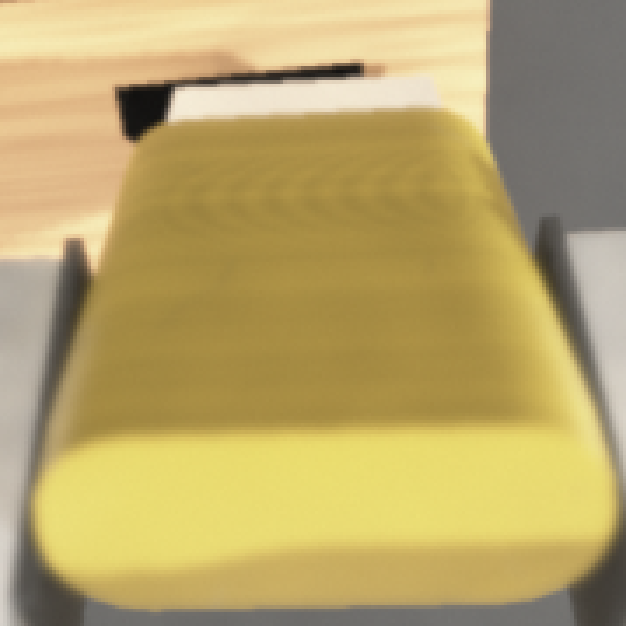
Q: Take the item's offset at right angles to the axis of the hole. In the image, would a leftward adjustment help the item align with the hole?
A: Yes
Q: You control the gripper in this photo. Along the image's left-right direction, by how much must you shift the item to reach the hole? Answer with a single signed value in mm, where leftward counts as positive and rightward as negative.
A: +6 mm
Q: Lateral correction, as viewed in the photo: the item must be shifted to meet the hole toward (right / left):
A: Left
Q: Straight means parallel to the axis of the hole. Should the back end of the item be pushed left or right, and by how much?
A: Right, 3°
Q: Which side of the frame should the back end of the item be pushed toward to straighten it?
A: Right
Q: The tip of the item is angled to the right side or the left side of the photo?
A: It is angled to the right side.
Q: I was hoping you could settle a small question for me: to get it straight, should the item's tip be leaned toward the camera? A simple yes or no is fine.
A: Yes
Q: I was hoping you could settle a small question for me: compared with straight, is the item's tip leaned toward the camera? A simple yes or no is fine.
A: No
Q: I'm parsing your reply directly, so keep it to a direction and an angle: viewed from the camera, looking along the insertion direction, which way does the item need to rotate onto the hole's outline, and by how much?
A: counterclockwise 2°
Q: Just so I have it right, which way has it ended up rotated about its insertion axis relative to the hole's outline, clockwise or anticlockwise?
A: Clockwise
